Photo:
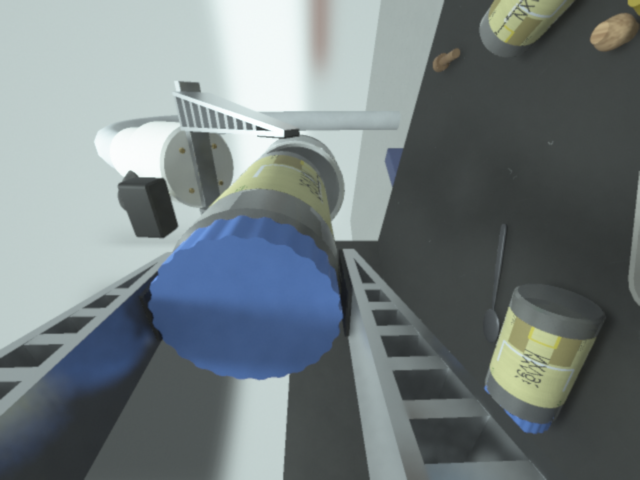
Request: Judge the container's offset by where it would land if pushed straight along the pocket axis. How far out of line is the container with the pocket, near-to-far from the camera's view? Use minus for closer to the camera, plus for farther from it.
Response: +2.9 mm
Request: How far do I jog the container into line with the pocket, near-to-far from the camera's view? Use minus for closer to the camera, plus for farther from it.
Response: -2.9 mm
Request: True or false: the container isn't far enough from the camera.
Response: False
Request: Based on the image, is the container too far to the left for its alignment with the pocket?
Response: Yes
